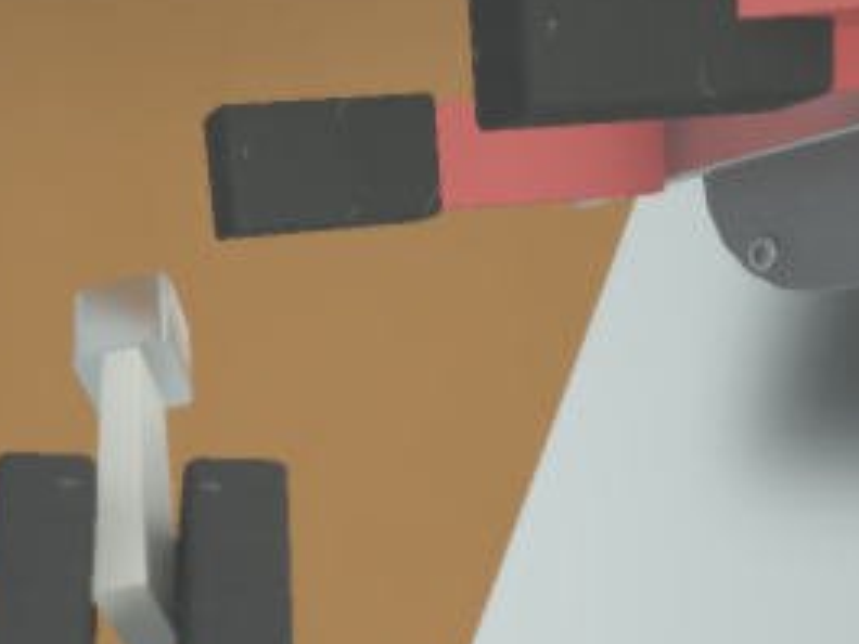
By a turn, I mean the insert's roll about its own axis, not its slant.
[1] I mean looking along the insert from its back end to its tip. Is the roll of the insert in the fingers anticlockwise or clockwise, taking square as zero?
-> anticlockwise

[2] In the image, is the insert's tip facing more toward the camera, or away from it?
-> away

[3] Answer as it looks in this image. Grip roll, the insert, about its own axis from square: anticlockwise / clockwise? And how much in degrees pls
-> anticlockwise, 18 deg

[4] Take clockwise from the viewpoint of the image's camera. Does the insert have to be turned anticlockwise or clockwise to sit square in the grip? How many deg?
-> clockwise, 18 deg

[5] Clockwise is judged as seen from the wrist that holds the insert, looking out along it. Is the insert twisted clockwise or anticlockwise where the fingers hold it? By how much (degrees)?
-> anticlockwise, 18 deg
